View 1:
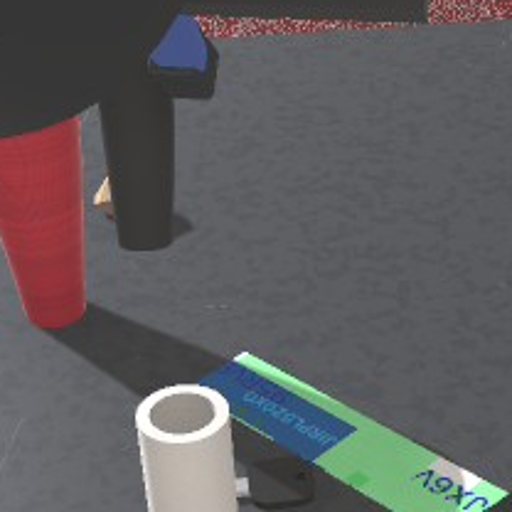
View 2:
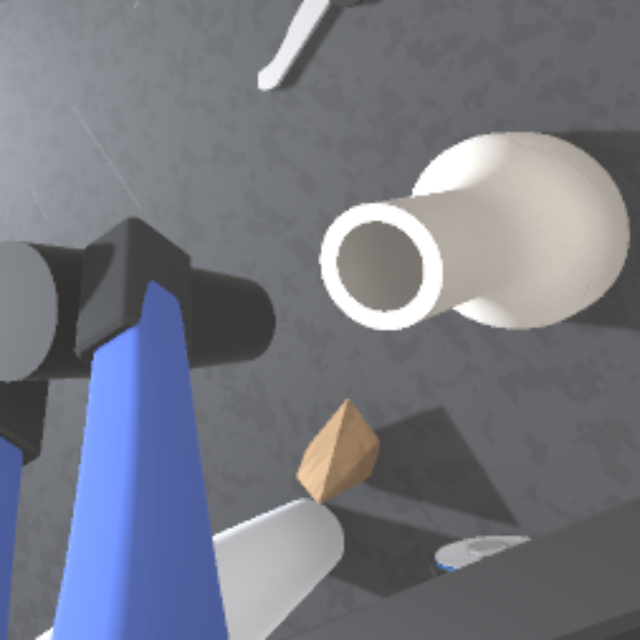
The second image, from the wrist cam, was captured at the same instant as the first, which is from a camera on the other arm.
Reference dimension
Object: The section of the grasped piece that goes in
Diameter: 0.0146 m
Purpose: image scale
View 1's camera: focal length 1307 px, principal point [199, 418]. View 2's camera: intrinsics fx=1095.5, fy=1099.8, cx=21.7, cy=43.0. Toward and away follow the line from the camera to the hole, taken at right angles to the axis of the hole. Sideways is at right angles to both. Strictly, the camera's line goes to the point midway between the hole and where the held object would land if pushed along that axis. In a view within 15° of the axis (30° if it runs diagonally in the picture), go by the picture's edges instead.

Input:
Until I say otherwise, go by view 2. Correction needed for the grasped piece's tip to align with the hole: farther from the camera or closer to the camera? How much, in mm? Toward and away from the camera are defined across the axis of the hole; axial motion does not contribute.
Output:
3 mm closer
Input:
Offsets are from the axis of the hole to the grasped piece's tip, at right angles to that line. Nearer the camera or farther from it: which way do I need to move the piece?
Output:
Nearer the camera.
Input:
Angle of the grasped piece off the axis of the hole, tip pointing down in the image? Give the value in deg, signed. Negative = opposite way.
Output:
10.6
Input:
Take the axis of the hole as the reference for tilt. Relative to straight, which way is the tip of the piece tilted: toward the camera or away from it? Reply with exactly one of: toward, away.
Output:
toward
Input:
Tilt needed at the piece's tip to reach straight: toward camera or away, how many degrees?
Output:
Away, 3.7°
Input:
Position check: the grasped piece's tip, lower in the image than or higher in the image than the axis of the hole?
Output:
lower
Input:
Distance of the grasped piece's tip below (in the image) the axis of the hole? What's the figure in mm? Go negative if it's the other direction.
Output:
2
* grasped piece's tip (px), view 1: [145, 241]
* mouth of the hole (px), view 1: [182, 413]
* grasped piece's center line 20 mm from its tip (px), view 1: [139, 146]
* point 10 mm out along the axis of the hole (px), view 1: [178, 377]
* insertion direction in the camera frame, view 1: [0.08, 0.78, 0.62]
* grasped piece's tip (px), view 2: [240, 319]
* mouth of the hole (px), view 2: [379, 266]
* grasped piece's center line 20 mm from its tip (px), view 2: [149, 315]
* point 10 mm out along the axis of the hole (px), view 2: [355, 272]
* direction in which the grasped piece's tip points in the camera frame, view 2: [0.72, 0.19, 0.67]
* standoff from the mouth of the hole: 45 mm
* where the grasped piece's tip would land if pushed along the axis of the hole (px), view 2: [366, 281]
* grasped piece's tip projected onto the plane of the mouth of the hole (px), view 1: [166, 413]
